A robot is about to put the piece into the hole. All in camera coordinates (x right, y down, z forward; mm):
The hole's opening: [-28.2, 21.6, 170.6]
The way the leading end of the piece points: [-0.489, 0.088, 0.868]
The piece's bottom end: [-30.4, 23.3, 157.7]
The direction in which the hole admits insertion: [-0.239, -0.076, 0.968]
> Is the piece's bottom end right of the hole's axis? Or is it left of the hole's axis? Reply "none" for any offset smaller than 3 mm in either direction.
left
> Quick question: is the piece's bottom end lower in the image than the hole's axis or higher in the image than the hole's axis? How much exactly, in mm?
lower, 1 mm
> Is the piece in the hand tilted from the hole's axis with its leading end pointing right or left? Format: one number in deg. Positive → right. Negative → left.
-16
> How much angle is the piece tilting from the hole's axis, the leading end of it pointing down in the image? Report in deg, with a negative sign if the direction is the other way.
9
